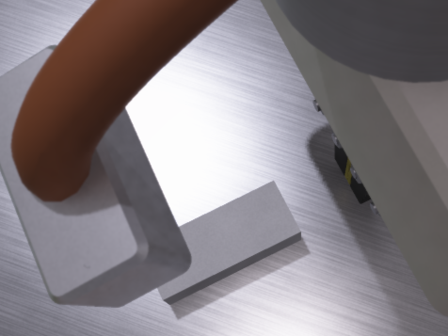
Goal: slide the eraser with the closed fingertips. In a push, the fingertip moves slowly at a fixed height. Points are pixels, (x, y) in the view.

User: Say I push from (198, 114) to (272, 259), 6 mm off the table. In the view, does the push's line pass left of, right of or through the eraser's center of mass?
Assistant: Right of it

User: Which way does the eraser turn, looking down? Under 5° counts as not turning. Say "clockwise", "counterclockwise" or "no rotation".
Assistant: clockwise
